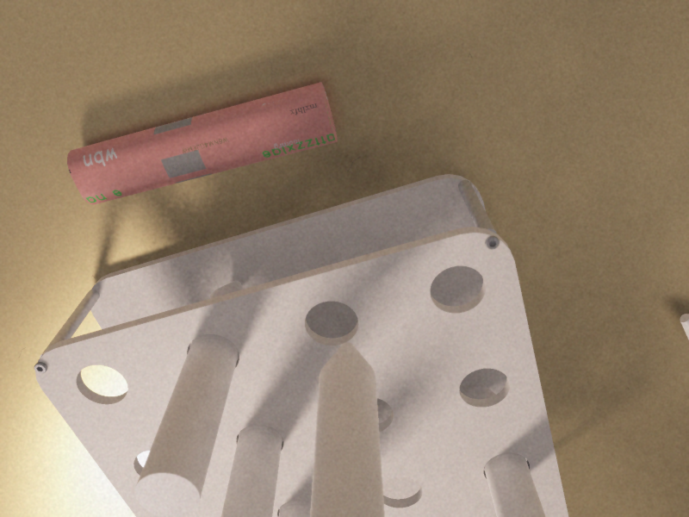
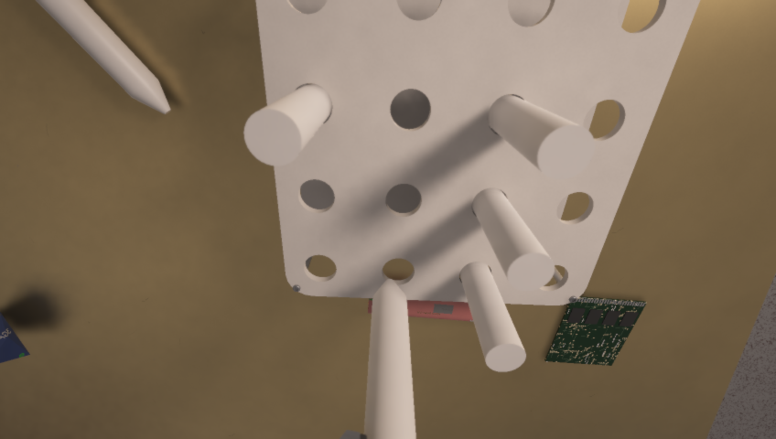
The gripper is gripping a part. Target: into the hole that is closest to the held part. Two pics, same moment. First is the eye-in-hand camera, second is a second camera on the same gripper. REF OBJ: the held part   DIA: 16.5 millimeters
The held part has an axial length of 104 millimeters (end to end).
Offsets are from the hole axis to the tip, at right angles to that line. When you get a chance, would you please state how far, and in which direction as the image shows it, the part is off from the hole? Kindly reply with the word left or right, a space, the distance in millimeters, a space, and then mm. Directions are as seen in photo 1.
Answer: right 5.3 mm

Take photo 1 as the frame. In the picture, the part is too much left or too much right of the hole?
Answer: Too much right

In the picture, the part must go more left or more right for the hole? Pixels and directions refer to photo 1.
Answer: More left
